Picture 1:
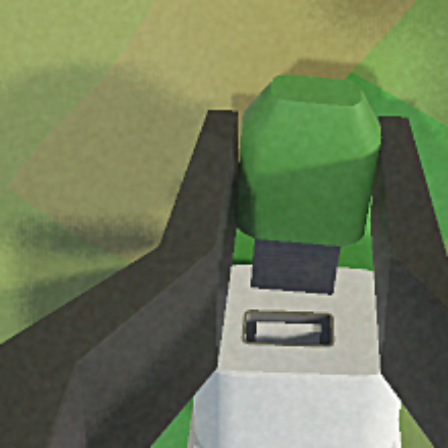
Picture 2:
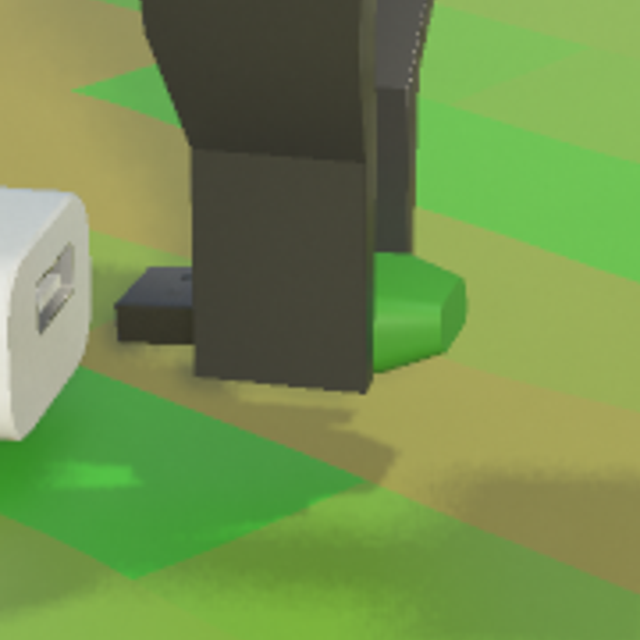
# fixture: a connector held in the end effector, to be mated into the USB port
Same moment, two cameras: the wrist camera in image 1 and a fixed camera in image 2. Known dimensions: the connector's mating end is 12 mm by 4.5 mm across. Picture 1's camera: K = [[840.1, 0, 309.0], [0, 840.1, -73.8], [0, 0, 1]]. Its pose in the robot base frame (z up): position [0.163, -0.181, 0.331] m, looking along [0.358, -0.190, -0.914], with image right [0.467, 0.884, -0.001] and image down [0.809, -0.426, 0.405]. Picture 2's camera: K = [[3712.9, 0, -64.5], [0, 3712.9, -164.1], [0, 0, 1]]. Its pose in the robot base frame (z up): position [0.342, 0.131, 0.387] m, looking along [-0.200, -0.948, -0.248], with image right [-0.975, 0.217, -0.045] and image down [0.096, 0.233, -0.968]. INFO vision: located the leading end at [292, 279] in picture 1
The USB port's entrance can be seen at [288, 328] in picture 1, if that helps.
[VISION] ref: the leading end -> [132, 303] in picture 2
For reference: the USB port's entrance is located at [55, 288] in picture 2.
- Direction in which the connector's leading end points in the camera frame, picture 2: [-0.93, 0.02, 0.37]
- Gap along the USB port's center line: 9 mm
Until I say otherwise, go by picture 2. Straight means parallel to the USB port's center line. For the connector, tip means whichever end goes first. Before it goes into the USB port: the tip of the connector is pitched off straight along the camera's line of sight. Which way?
Away from the lens
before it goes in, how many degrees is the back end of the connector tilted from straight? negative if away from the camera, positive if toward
+4°
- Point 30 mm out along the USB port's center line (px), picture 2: [329, 309]
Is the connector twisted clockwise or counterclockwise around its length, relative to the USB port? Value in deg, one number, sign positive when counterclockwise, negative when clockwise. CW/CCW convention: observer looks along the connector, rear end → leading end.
-1
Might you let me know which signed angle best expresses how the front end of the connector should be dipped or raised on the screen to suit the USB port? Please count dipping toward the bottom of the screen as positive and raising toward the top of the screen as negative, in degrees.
-2°
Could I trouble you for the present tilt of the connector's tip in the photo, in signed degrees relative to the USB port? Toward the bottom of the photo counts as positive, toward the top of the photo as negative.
+2°
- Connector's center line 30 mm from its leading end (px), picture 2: [407, 313]
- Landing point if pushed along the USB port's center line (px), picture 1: [289, 322]
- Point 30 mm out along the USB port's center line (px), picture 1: [297, 167]
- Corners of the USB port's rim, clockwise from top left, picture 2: [70, 244], [72, 289], [38, 333], [37, 286]
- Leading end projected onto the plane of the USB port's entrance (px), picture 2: [54, 297]
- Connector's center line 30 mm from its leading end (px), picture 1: [312, 119]
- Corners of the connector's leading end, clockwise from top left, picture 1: [252, 263], [333, 270], [333, 296], [249, 289]
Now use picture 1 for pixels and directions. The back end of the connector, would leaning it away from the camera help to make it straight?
Yes
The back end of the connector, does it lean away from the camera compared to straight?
No
